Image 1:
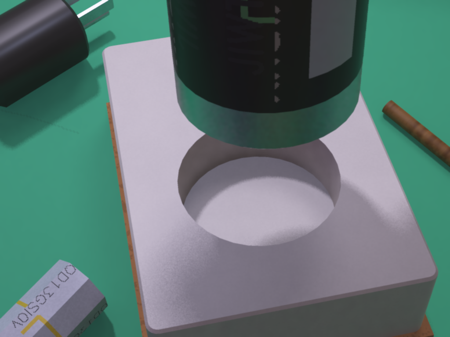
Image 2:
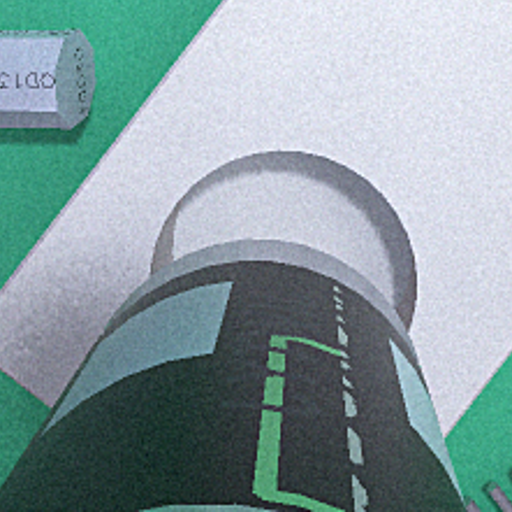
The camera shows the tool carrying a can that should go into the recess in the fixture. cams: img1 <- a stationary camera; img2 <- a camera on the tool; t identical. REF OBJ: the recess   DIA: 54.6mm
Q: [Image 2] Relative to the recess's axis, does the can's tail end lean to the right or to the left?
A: Right
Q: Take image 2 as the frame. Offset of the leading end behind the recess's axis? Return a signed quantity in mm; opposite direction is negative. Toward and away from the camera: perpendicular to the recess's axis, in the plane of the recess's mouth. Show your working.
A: Image 2: leading end at (254, 410), recess at (283, 284)
Image 1: leading end at (267, 91), recess at (258, 178)
Let g be the gap along the axis, d the offset away from image 2's camera, and s the offset to the right in image 2
s ≈ 0.7 mm
In image 2 it looks 18.6 mm out along the axis: 0.37 g + 0.93 d = 18.6
In image 1 it looks 25.3 mm out along the axis: 0.62 g - 0.63 d + 0.46 s = 25.3
Solving: g = 43.2 mm, d = 2.8 mm
Answer: 2.8
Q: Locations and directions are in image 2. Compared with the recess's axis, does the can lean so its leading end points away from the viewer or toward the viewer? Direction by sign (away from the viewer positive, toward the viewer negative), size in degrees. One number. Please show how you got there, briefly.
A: If it were straight, the can would be seen about 29° from end-on
It's seen about 23° from end-on
Its tail end leans 29 - 23 = 6° toward the viewer, so its leading end points away from the viewer
Answer: 6
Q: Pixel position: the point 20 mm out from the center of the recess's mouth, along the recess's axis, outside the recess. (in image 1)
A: (259, 138)
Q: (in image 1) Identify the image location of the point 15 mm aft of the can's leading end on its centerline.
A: (267, 50)
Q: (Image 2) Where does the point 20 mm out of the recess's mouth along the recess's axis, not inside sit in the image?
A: (271, 327)
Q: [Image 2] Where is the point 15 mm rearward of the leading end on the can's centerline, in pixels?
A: (248, 457)
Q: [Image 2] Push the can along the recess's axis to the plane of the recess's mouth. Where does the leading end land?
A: (283, 299)
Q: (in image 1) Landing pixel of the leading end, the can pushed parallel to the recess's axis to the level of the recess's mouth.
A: (265, 182)
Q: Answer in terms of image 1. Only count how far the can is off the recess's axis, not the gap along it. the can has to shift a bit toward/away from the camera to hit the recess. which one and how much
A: away, 1.9 mm
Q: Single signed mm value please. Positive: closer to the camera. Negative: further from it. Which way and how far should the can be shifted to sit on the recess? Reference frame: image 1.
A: -1.9
